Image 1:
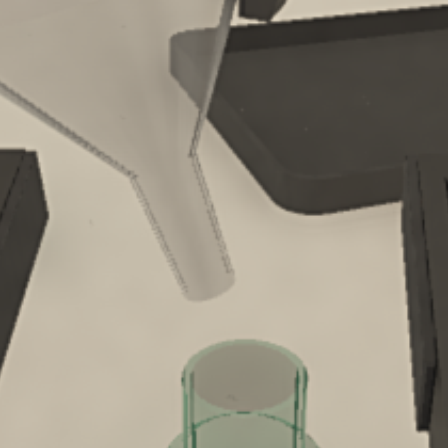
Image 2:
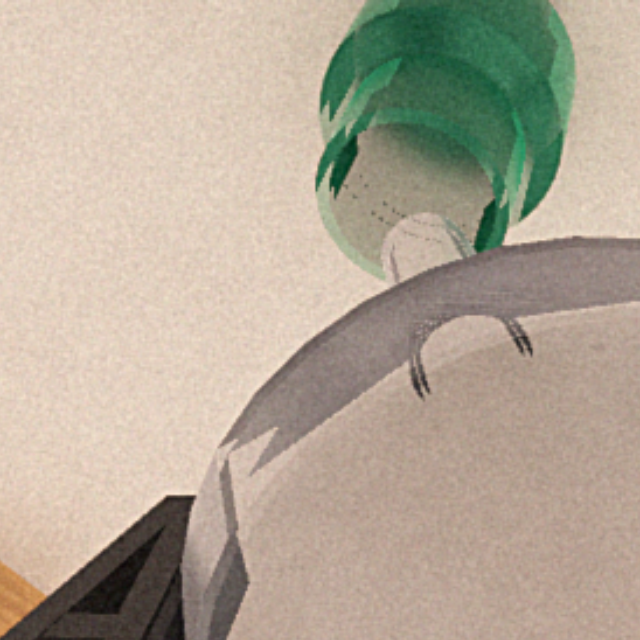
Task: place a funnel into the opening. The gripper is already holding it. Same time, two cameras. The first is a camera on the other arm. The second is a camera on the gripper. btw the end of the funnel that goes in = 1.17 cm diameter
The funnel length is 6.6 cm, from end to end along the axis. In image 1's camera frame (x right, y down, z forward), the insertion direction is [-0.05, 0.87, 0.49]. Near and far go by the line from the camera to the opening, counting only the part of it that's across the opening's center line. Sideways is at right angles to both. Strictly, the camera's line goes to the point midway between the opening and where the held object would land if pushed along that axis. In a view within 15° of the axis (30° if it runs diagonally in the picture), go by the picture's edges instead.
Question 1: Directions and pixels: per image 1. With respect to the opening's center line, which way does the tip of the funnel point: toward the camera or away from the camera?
toward
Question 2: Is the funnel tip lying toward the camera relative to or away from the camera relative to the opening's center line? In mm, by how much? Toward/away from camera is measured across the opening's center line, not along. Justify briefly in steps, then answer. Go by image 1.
Image 1: tip at (209, 286), opening at (245, 376)
Image 2: tip at (425, 254), opening at (412, 203)
Let g be the gap along the axis, d the offset away from image 1's camera, and s the offset to the right in image 1
s ≈ -6.3 mm
In image 1 it looks 15.1 mm out along the axis: 0.79 g + 0.62 d + 0.01 s = 15.1
In image 2 it looks 3.1 mm across the axis (right is positive): 0.7 d - 0.71 s = 3.1
Solving: g = 20.7 mm, d = -2.0 mm
=> 2.0 mm toward
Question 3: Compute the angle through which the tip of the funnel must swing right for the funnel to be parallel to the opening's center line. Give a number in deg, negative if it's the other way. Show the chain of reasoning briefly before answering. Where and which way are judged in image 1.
Tip at (209, 286)
30 mm back along its center line: (148, 128)
If it were straight, that would be at (209, 126)
The difference has a component of 62.0 px left
At about 6.38 px/mm, that's 62.0 / 6.38 = 9.7 mm
Its back end leans asin(9.7 / 30) = 19° that way, so its tip points right
=> -19
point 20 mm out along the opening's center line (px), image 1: (246, 284)
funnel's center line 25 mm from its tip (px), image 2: (474, 370)
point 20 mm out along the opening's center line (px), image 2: (381, 283)
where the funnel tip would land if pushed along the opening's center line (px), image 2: (454, 172)
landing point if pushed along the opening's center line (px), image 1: (210, 383)
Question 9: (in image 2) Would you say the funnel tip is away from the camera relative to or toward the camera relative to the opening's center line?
toward
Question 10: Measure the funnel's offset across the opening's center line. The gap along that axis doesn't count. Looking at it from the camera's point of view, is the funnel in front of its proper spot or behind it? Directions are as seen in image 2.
front
